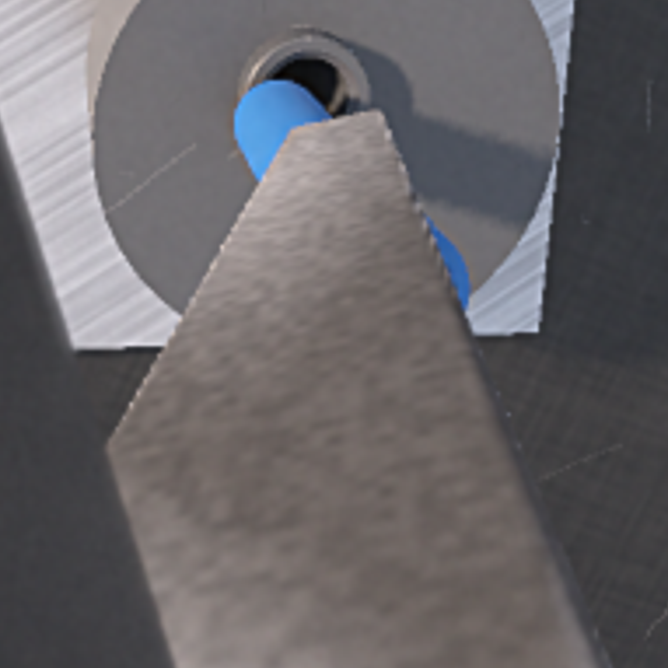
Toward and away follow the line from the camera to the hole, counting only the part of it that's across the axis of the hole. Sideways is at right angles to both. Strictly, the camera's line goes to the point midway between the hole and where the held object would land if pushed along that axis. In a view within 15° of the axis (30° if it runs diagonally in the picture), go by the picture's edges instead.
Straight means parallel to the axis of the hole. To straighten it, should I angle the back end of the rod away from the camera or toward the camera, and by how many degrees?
Away from the camera, 6 degrees
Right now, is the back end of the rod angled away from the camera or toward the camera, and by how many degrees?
Toward the camera, 6 degrees
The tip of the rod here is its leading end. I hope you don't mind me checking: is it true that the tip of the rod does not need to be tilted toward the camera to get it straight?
No
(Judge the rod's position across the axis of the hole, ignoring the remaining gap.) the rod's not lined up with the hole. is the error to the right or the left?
to the left
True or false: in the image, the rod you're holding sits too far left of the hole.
True
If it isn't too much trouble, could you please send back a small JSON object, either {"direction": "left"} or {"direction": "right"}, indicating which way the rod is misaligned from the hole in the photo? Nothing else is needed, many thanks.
{"direction": "left"}
